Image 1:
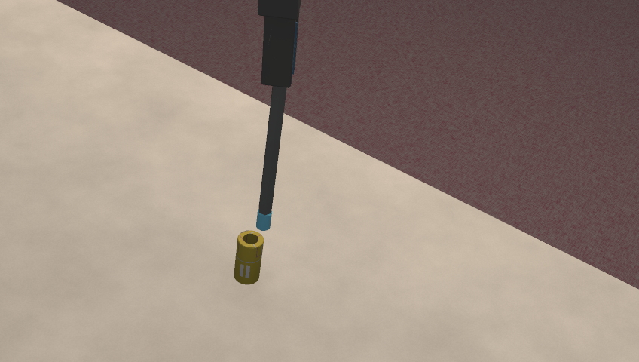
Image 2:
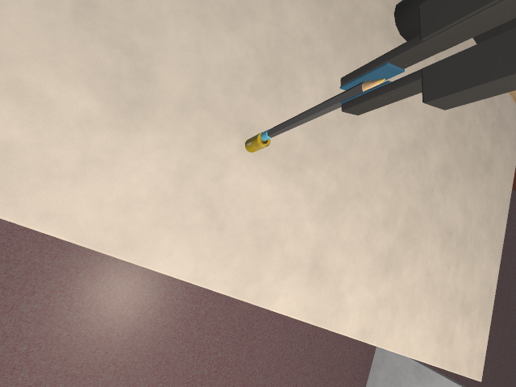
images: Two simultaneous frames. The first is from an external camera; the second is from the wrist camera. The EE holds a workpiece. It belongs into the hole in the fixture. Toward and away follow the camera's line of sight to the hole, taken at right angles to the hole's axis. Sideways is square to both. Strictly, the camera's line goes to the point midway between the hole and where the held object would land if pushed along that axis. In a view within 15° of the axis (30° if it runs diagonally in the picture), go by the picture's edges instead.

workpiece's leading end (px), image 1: (263, 227)
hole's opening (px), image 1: (250, 238)
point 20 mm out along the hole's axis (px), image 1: (253, 212)
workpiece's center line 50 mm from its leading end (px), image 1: (271, 158)
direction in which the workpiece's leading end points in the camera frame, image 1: [-0.13, 0.77, 0.62]
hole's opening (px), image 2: (264, 139)
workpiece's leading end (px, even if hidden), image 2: (263, 136)
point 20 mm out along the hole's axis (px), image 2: (274, 134)
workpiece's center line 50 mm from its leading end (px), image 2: (295, 121)
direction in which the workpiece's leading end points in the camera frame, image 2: [-0.47, 0.03, 0.88]
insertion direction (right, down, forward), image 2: [-0.46, 0.04, 0.89]
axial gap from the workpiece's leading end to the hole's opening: 10.3 mm
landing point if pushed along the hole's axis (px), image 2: (258, 139)
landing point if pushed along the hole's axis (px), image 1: (261, 240)

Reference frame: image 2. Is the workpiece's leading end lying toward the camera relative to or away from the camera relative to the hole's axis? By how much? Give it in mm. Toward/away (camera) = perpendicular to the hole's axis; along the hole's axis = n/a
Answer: toward, 5.6 mm

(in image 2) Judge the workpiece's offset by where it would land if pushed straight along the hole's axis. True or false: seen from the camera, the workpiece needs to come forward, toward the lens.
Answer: False

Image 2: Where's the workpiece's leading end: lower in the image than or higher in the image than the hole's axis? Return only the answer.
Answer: higher

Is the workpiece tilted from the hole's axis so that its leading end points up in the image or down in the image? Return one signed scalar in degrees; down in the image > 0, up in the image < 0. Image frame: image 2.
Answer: -1
